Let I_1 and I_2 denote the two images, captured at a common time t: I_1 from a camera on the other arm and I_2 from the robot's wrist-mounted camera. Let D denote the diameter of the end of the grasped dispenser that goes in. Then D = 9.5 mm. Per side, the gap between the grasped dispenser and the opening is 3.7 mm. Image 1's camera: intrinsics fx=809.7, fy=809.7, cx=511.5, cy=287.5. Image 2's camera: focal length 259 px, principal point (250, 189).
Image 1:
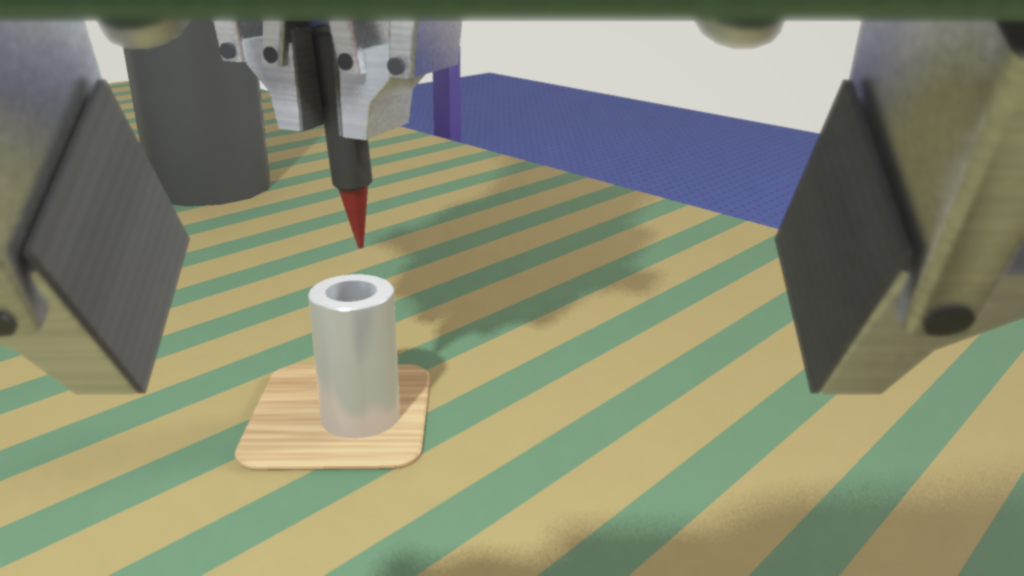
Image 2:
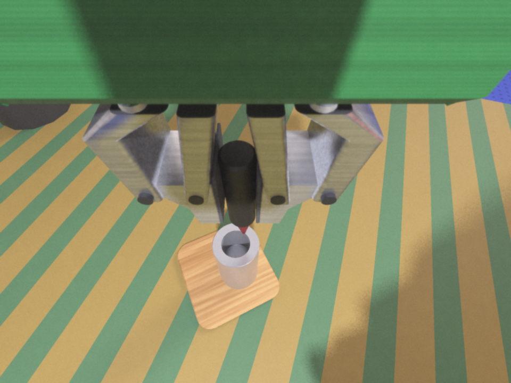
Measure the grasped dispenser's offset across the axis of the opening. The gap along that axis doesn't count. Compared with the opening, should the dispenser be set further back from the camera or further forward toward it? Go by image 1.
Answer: Further back

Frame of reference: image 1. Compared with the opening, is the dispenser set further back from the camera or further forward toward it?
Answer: Further forward

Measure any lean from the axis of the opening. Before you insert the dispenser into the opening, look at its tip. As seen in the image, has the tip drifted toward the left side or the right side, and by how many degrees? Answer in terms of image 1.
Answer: The right side, 3 degrees

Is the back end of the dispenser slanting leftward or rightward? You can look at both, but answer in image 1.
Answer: It slants leftward.

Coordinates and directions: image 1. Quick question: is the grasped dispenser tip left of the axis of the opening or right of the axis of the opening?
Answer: right

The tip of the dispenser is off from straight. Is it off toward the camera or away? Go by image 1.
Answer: away

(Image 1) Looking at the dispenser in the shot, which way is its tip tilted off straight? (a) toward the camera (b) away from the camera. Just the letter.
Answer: b
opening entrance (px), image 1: (351, 290)
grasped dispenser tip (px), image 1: (360, 247)
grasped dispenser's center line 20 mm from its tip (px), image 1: (353, 188)
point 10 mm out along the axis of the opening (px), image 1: (349, 262)
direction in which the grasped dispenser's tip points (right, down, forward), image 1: [0.03, 0.88, 0.48]
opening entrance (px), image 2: (235, 243)
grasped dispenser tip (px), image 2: (243, 232)
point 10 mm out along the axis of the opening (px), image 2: (234, 236)
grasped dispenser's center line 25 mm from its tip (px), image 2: (242, 212)
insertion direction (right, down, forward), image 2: [0.00, 0.57, 0.82]
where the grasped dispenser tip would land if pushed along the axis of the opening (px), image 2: (244, 244)
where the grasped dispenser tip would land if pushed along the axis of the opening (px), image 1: (363, 294)
